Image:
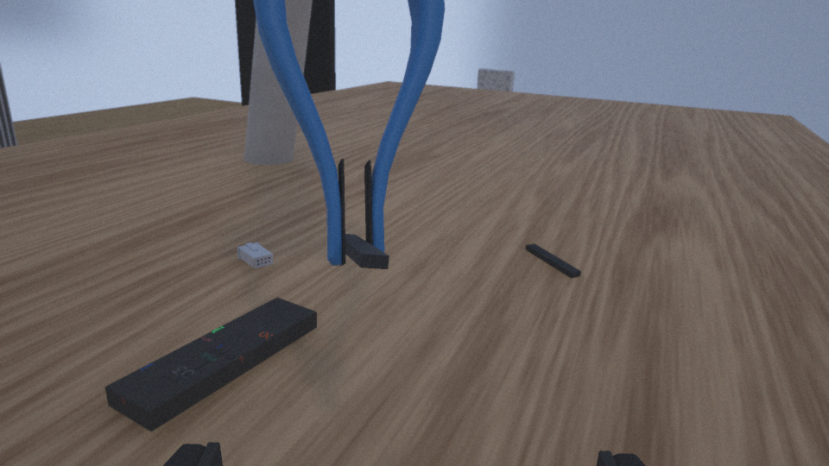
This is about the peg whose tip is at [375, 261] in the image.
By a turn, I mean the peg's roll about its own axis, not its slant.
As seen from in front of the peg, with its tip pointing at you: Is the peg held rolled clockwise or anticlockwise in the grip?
Clockwise
